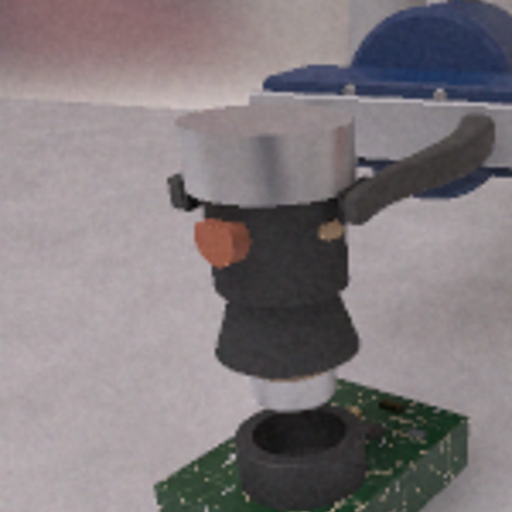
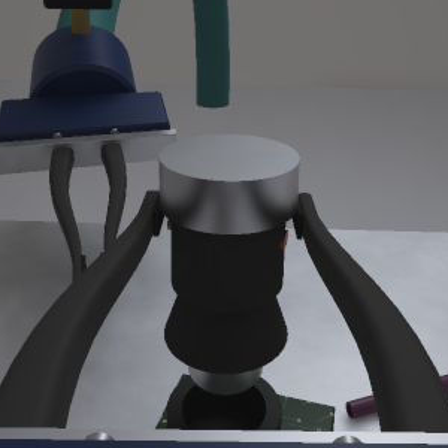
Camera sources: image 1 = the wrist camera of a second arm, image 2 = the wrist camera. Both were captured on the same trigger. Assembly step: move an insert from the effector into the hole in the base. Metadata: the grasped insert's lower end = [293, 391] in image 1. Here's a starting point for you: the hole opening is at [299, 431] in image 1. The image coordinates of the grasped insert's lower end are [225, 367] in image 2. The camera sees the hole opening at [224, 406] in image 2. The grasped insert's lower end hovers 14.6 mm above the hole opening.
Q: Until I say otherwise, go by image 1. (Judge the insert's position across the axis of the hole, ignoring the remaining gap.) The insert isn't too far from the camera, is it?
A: No, it isn't.
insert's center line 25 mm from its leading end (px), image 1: [285, 314]
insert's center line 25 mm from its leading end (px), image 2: [226, 303]
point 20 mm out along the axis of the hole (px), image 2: [225, 356]
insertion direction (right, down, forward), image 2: [-0.02, 0.98, 0.21]
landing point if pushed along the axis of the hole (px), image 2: [224, 403]
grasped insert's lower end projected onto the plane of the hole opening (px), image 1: [297, 433]
